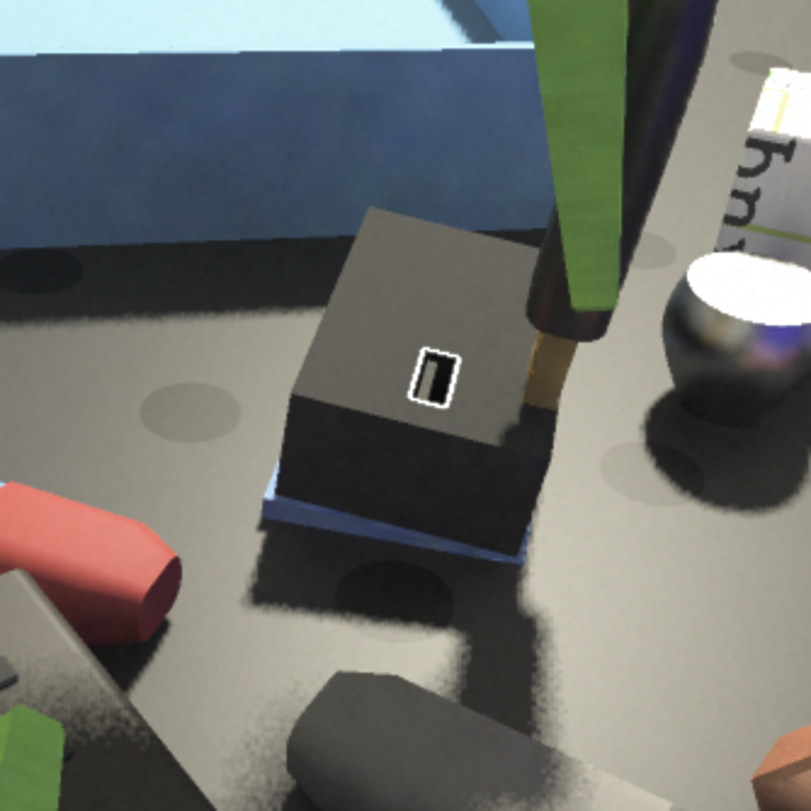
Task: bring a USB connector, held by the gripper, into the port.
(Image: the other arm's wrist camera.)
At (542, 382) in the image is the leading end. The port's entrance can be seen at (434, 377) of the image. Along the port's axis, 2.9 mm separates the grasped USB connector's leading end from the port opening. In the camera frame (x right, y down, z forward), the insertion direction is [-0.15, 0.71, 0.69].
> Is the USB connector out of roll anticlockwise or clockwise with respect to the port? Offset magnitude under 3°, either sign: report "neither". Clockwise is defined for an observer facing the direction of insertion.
neither
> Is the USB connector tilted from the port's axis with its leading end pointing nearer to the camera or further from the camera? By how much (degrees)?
0.0°
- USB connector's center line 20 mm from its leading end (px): (586, 249)
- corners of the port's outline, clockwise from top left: (425, 349), (457, 357), (445, 407), (410, 398)
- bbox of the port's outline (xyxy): [410, 349, 457, 407]
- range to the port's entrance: 17.3 cm
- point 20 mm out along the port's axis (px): (468, 245)
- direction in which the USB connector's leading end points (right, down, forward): [-0.15, 0.71, 0.69]
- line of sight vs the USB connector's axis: 57.4°
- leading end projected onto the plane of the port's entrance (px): (536, 400)
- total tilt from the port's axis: 0.0°
